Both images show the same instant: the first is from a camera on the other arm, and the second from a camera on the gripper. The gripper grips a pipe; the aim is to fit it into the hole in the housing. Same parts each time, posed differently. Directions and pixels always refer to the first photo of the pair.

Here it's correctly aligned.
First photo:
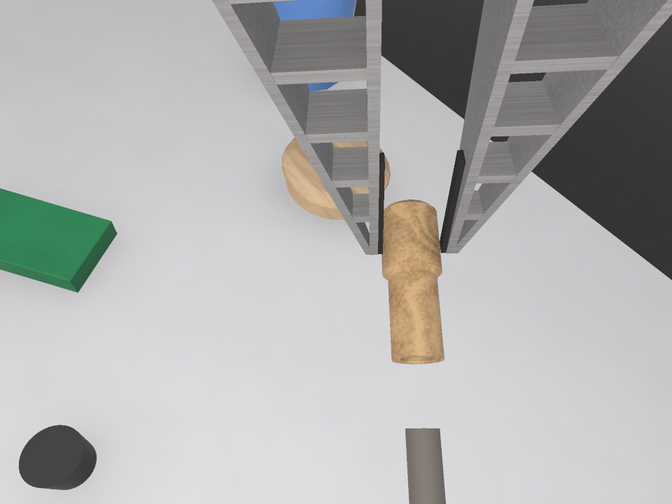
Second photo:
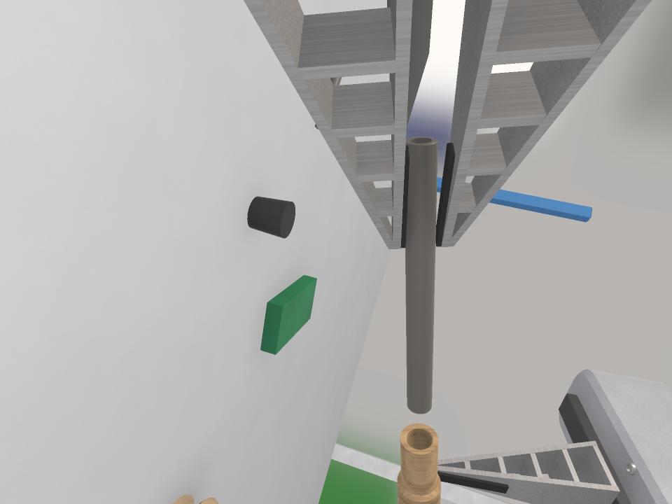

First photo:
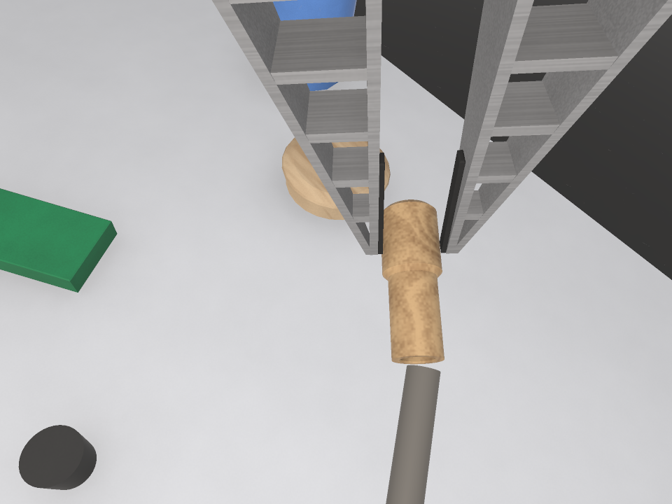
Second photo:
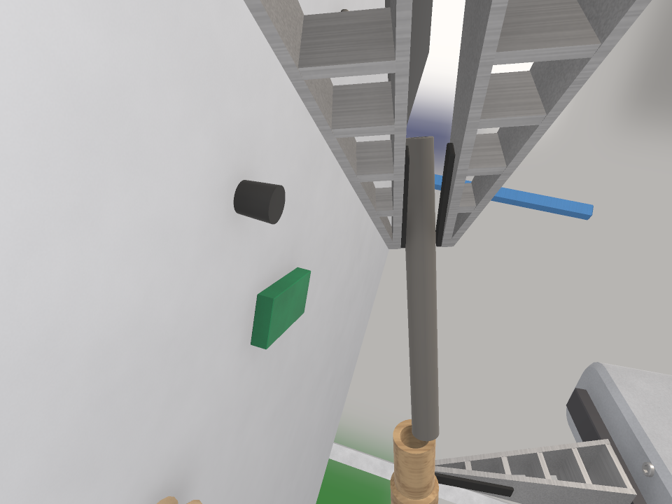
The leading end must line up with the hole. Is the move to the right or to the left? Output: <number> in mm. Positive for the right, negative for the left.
-1.3
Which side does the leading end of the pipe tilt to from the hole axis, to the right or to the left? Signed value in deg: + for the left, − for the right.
-12.0
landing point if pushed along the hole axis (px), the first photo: [422, 357]

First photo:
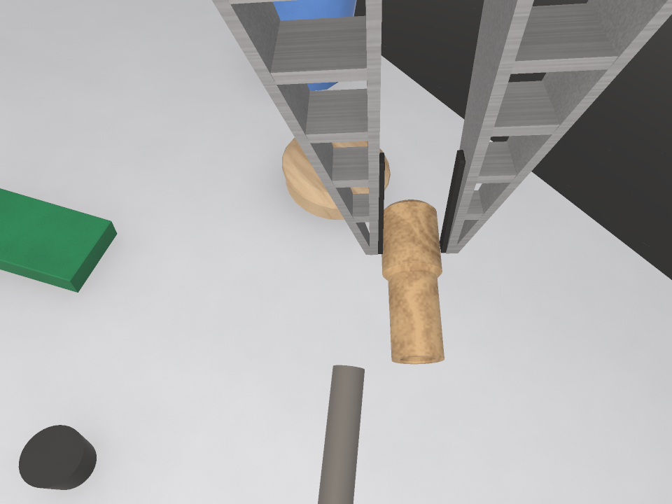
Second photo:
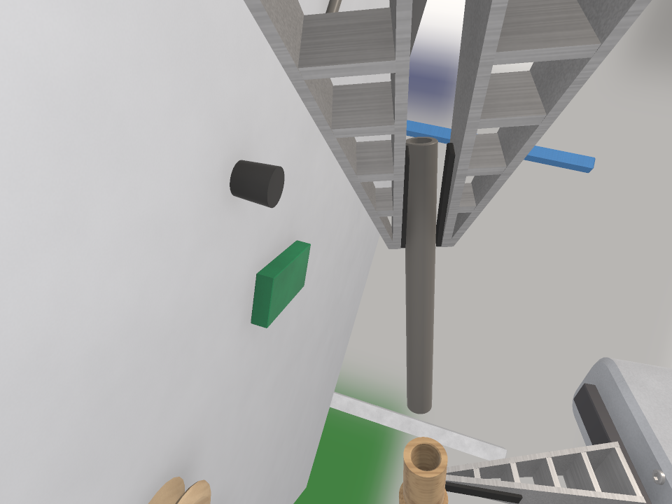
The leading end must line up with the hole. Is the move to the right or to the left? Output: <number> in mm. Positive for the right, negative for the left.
18.1
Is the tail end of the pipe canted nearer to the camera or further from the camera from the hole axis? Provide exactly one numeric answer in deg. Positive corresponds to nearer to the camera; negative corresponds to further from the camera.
-0.5
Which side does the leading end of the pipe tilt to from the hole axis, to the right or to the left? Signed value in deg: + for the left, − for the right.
-6.3
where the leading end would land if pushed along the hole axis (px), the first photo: [348, 361]

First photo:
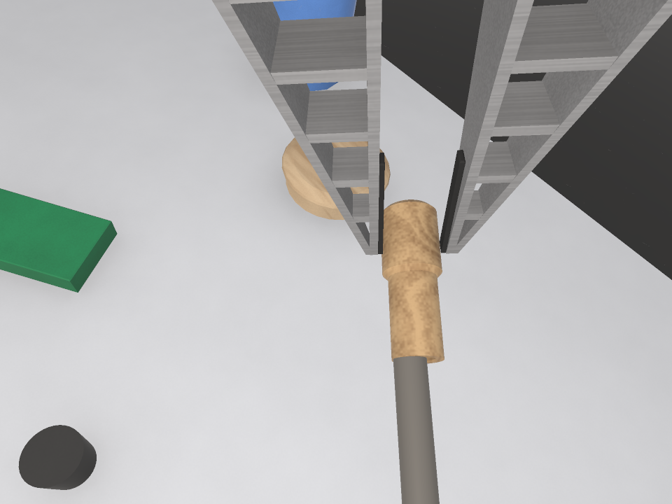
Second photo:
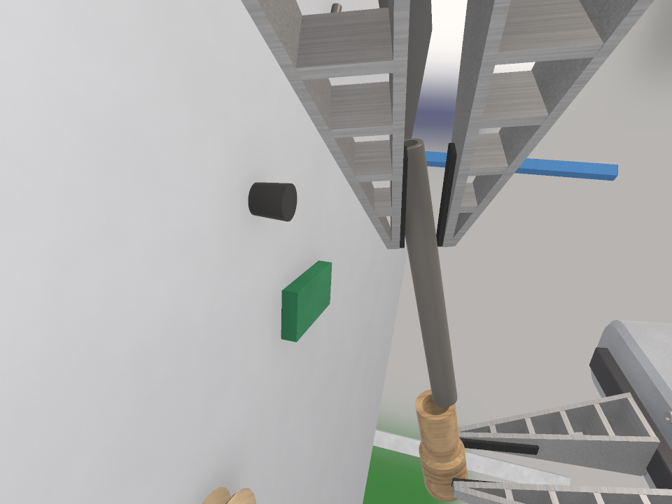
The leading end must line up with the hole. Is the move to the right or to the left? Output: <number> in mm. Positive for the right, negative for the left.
2.0
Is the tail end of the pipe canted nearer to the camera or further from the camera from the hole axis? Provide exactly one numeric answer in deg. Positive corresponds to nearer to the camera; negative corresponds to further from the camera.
-1.0
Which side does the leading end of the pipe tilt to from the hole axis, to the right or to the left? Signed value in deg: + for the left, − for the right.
0.8
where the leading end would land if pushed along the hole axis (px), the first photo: [409, 357]

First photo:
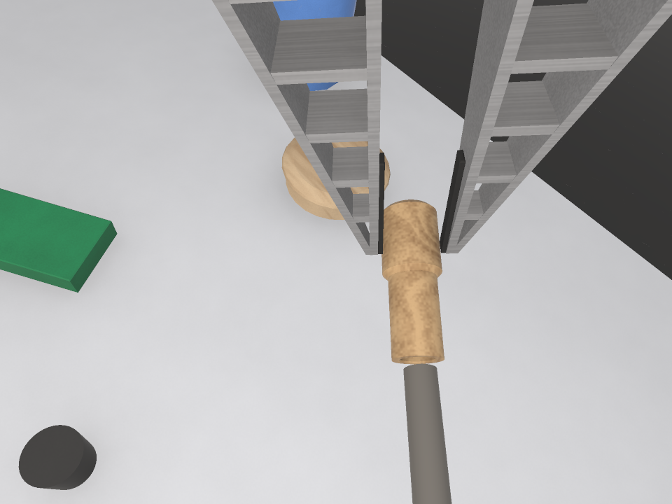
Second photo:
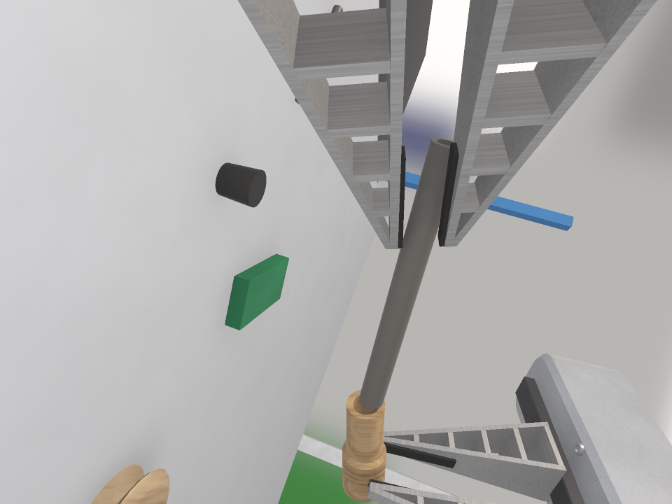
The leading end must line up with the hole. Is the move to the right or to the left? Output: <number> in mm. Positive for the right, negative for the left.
-0.4
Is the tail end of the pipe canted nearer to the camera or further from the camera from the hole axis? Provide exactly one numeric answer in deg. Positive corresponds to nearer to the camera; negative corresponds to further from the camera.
10.4
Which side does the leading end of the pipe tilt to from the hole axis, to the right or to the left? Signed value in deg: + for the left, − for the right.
1.1
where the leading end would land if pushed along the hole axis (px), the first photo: [419, 358]

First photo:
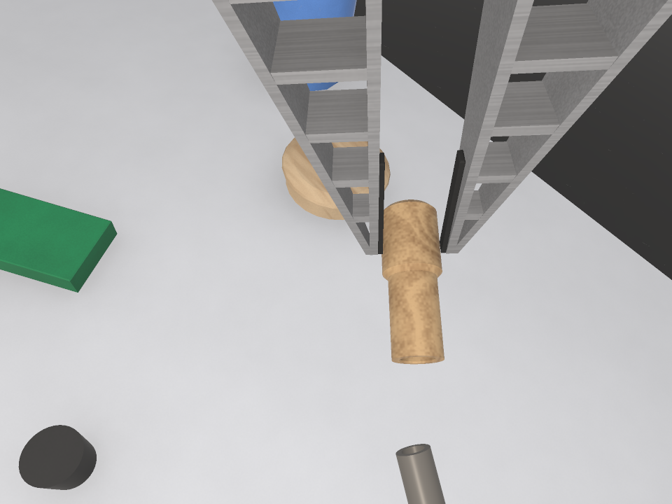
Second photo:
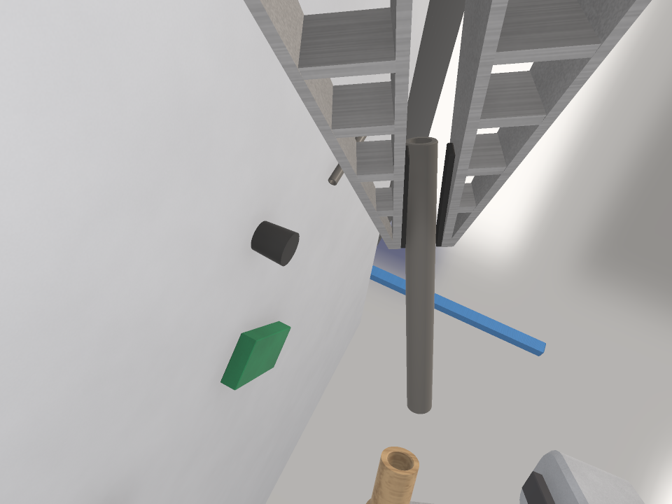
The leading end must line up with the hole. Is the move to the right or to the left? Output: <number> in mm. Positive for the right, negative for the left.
2.6
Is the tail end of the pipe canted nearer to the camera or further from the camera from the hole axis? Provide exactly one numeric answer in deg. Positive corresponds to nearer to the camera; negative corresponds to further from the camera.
-13.8
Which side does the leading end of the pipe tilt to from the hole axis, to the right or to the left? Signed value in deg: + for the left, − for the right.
11.6
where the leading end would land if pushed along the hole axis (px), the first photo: [407, 358]
